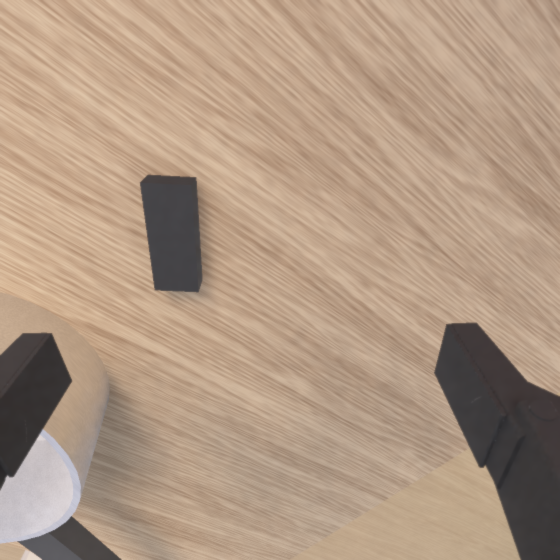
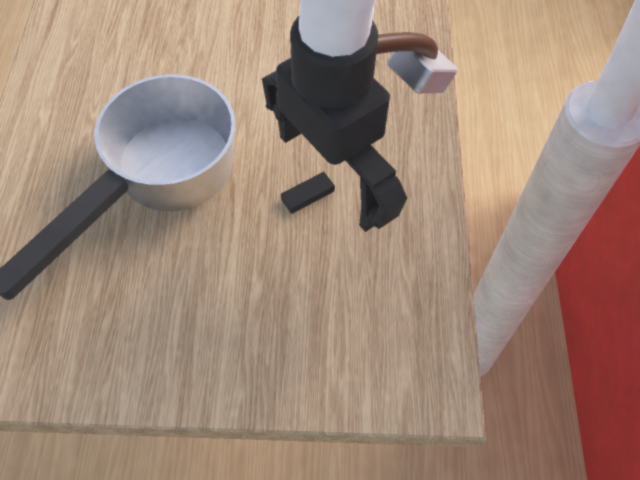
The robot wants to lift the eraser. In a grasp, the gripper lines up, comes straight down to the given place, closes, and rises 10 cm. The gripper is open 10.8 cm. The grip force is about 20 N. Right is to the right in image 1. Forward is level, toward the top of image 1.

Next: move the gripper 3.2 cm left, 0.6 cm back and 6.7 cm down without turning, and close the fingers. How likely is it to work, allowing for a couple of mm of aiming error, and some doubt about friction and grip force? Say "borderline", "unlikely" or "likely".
borderline
